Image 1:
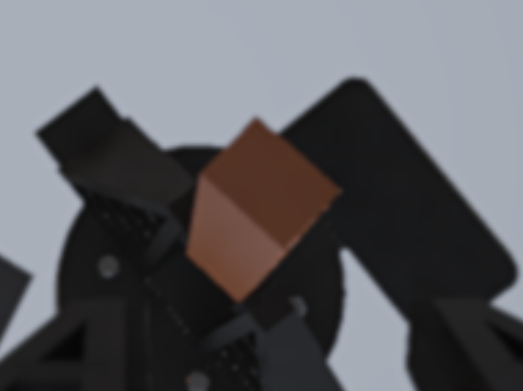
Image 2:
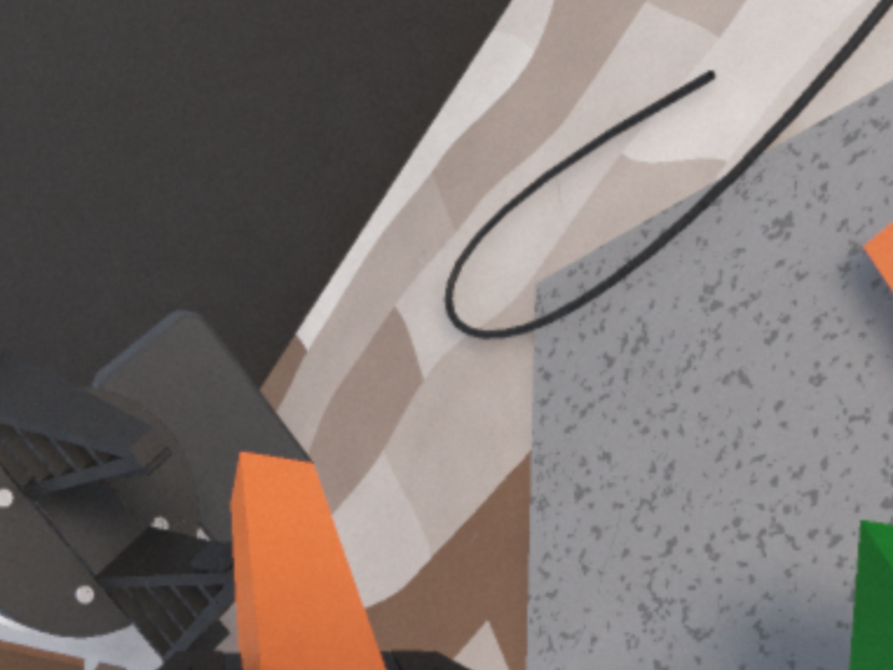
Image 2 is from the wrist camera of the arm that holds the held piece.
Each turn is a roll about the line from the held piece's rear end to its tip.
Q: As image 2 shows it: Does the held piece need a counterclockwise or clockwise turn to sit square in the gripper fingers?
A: counterclockwise

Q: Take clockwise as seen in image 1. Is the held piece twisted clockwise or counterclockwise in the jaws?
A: counterclockwise
